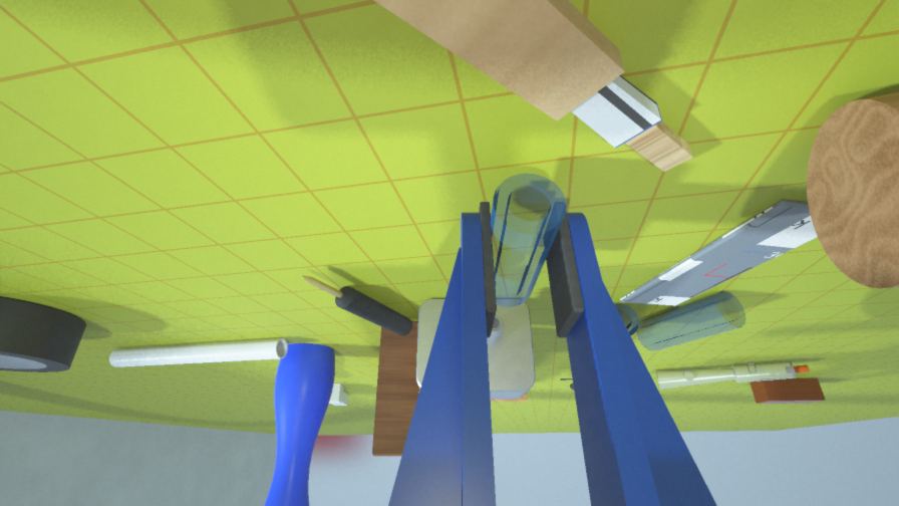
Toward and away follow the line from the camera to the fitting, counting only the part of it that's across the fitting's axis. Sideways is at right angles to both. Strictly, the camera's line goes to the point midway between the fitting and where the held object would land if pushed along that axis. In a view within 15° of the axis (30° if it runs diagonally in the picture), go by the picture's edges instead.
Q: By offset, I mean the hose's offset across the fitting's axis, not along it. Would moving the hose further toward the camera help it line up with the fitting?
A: Yes
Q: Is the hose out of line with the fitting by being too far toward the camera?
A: No
